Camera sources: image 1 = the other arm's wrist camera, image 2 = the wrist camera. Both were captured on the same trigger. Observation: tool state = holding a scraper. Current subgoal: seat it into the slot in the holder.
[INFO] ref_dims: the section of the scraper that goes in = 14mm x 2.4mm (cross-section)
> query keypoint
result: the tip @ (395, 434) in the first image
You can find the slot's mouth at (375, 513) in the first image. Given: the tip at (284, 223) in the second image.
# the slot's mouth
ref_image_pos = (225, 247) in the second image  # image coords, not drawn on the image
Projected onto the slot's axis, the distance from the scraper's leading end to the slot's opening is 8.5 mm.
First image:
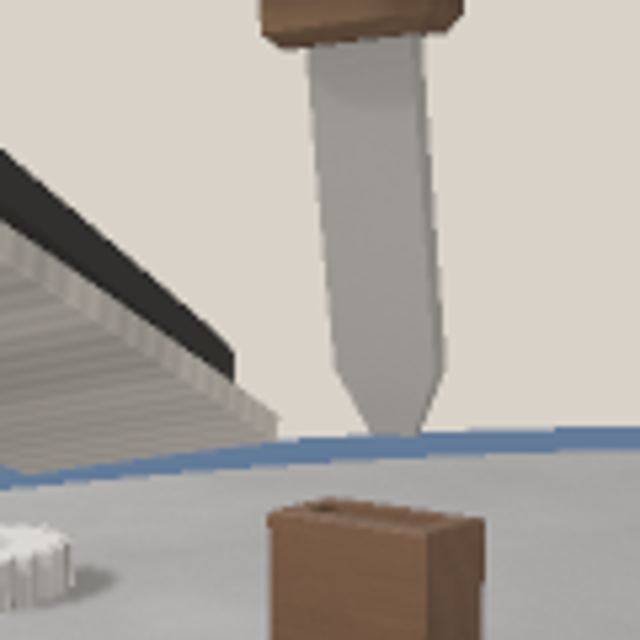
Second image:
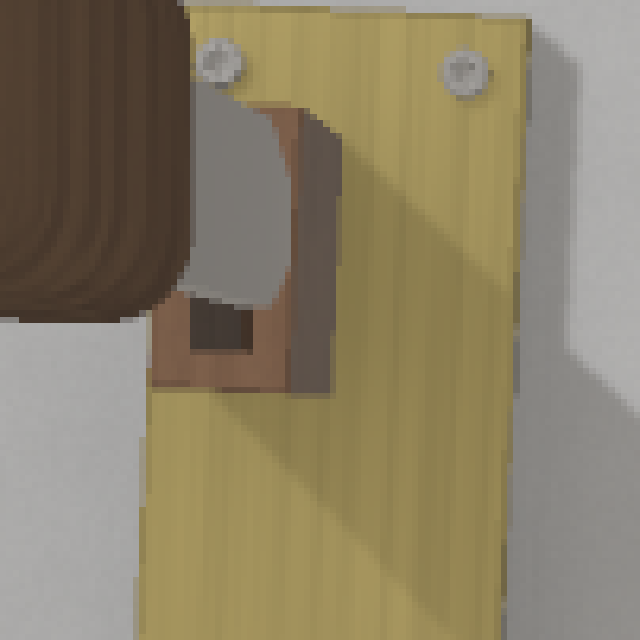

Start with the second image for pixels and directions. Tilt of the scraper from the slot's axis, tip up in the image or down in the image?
down
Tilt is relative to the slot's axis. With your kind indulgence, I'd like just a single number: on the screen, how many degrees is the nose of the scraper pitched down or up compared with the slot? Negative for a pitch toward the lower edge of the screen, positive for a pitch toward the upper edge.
-2°
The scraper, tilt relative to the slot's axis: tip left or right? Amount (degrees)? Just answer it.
8° right
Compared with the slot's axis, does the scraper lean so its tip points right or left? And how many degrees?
8° right
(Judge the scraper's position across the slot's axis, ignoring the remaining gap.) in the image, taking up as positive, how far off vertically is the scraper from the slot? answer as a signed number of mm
+1 mm
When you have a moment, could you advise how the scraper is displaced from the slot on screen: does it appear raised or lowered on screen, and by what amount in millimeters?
Raised, 1 mm
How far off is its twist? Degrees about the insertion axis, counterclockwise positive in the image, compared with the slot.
+3
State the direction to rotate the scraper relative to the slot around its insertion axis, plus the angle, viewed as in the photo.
clockwise, 3°
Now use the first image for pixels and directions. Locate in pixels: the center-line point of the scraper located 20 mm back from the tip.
(380, 266)
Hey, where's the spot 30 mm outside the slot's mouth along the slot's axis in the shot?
(381, 252)
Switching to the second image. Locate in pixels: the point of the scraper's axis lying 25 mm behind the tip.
(187, 186)
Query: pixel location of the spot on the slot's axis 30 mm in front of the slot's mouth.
(160, 224)
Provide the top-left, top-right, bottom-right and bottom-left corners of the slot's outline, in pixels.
(198, 141), (261, 143), (252, 353), (189, 350)
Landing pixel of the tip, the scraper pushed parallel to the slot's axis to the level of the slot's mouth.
(297, 229)
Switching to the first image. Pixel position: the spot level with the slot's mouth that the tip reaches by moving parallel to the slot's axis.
(394, 504)
